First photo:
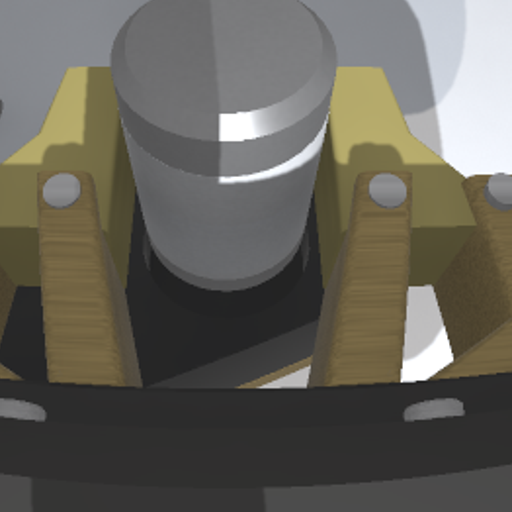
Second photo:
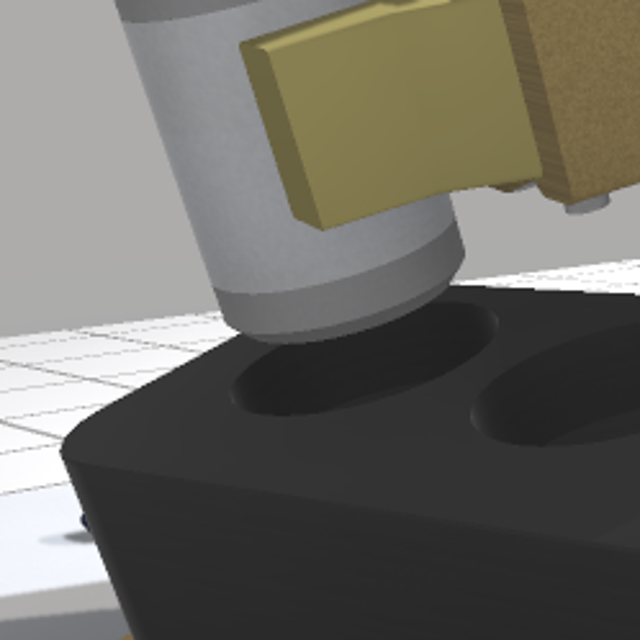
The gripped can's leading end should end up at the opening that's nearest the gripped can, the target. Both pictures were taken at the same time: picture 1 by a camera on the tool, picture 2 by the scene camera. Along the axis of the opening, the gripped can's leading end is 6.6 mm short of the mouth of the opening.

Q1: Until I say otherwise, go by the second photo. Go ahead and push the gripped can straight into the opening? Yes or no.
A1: Yes. It's lined up and straight, so push it straight in.

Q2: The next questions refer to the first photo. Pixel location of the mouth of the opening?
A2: (226,240)

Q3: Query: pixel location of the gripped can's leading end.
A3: (225,223)

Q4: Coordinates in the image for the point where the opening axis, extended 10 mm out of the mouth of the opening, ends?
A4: (226,212)

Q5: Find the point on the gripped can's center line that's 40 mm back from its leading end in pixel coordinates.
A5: (223,59)

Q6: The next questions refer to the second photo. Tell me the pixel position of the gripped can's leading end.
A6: (349,300)

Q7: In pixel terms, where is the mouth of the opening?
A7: (364,356)

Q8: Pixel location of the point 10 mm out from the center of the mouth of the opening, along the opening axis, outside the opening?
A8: (338,271)

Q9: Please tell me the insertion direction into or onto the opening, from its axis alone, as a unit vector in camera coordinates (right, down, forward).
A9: [0.22, 0.86, 0.46]

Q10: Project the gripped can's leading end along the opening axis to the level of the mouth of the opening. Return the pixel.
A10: (367,355)

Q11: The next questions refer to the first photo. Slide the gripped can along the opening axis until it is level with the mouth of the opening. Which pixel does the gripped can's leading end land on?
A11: (225,241)
